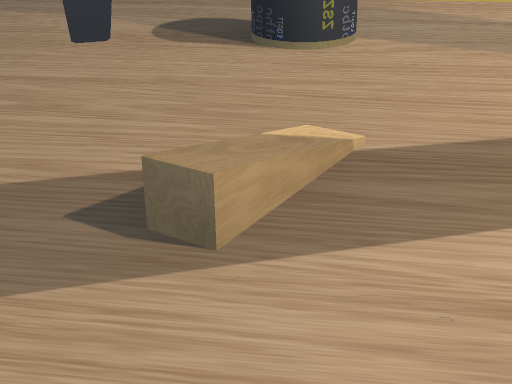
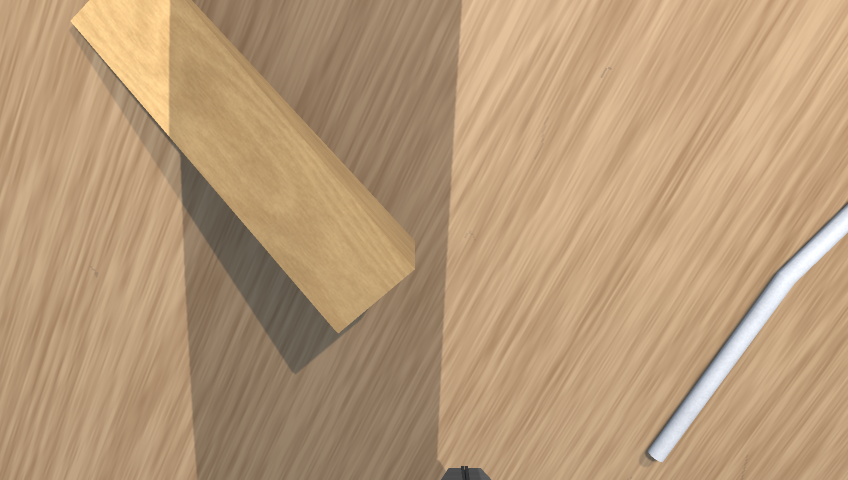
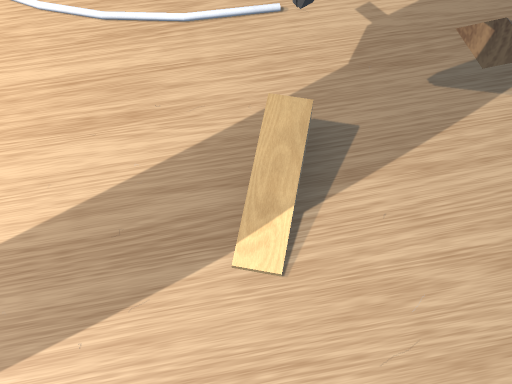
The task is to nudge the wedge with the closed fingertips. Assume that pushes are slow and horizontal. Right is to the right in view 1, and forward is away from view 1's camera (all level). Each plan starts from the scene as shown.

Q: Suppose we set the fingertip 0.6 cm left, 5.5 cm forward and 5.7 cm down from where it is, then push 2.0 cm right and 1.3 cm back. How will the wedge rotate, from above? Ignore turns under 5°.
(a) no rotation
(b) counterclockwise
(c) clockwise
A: b

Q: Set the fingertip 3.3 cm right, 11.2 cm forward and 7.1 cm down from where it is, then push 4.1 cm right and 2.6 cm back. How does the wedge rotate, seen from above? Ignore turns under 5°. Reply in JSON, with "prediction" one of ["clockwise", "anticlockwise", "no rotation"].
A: {"prediction": "clockwise"}

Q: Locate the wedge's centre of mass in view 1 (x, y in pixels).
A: [247, 171]

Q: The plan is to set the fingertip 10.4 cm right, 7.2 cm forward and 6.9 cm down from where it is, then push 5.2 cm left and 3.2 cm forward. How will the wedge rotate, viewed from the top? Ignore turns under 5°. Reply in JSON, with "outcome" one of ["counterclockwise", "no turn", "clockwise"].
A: {"outcome": "counterclockwise"}

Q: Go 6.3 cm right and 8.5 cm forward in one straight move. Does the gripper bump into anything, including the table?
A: No

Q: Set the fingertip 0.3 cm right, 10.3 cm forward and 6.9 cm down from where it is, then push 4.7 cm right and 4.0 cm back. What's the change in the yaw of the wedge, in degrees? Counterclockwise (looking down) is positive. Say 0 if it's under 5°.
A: -31
